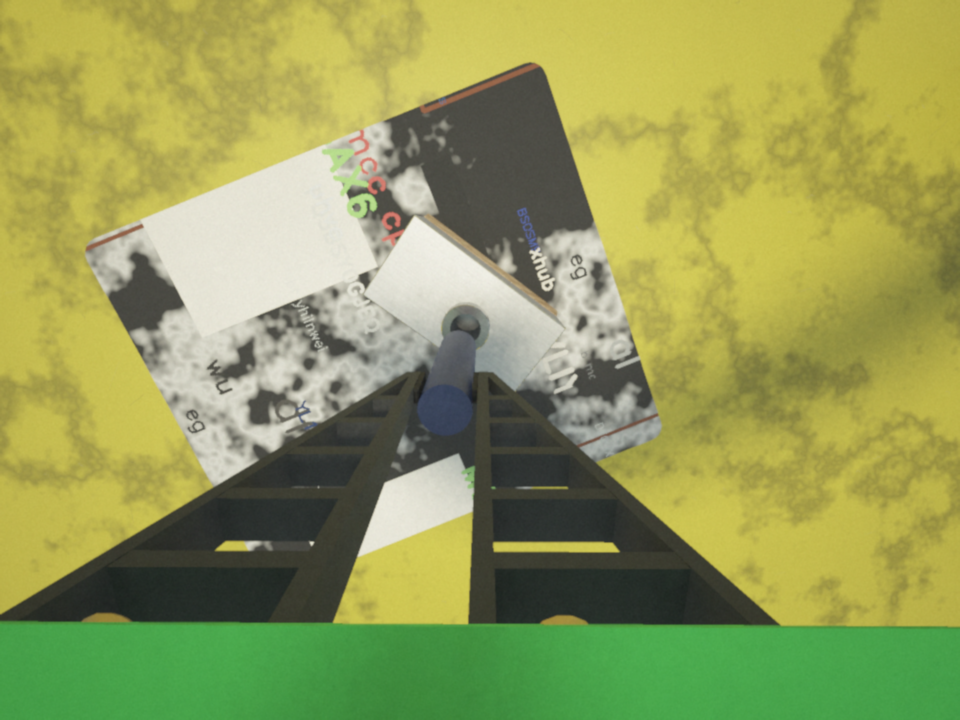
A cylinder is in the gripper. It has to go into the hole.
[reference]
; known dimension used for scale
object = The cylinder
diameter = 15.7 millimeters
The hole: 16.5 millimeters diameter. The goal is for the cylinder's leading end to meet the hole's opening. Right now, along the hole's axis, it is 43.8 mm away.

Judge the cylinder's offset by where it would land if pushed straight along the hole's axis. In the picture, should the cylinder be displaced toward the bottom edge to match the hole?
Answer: Yes

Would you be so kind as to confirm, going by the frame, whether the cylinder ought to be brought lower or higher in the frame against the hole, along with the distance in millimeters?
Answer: Lower, 1 mm

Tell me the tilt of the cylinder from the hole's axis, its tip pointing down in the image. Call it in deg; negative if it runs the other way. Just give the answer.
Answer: 0

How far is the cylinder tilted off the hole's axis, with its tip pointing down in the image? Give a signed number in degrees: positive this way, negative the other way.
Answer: 0
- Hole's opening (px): (465, 329)
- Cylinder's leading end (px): (458, 348)
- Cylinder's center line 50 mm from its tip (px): (450, 386)
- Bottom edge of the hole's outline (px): (465, 343)
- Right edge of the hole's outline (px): (480, 329)
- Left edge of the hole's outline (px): (450, 329)
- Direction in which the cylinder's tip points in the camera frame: [0.01, -0.28, 0.96]
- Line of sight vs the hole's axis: 12 deg
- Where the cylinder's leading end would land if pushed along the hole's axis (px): (463, 327)
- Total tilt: 1 deg
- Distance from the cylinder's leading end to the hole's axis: 1 mm
